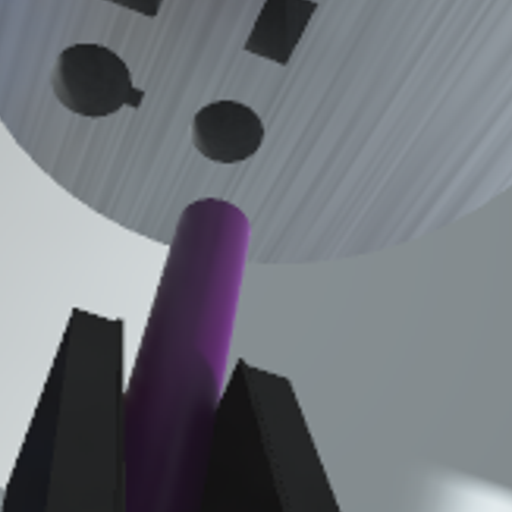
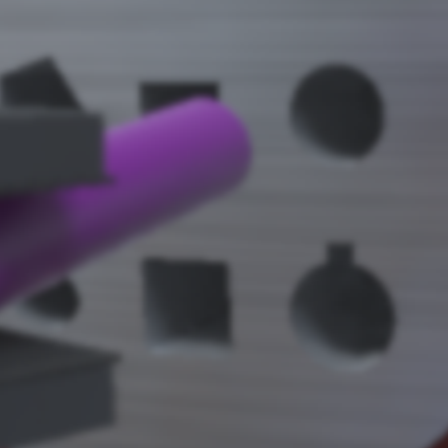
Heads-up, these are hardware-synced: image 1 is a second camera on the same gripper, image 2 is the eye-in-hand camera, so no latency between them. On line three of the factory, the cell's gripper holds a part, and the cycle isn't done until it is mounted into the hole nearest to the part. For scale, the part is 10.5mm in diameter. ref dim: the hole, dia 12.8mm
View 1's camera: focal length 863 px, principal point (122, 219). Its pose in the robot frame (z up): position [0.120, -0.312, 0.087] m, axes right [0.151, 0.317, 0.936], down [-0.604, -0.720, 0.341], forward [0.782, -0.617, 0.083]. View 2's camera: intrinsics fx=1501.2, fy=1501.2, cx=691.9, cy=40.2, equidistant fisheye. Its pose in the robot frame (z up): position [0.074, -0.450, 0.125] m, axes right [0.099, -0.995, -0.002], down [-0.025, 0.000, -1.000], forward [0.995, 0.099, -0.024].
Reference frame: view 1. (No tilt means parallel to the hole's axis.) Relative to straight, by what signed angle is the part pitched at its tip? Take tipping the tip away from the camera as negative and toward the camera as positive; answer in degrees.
-3°
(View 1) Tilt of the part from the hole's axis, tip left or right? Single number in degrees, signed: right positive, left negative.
4
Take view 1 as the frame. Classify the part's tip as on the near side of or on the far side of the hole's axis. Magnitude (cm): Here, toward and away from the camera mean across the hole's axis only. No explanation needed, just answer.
near side, 0.35 cm
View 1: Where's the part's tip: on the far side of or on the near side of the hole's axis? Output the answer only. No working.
near side
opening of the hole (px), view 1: (226, 132)
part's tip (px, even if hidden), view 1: (214, 226)
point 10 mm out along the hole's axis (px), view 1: (223, 164)
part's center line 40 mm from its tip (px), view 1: (163, 436)
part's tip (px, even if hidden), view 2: (209, 148)
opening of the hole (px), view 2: (336, 114)
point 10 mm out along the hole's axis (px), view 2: (308, 120)
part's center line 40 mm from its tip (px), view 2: (4, 235)
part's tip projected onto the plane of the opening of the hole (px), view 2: (312, 124)
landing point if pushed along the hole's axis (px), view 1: (226, 115)
